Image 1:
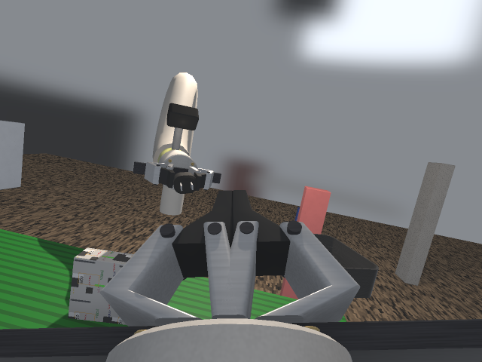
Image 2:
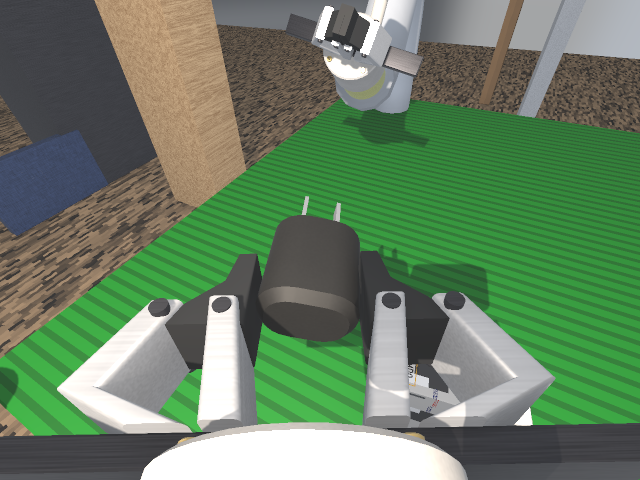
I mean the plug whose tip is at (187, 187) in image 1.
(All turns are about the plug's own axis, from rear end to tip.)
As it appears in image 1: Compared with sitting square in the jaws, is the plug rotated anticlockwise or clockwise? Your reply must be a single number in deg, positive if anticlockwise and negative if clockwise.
+12.2
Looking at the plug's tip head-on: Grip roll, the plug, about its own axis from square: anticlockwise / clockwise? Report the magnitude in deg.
12.2° anticlockwise
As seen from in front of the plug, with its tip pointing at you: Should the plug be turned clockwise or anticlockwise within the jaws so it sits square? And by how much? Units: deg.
12.2° clockwise
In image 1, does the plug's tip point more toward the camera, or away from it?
toward
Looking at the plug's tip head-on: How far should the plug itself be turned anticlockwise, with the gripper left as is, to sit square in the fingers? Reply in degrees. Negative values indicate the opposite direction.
-12.2
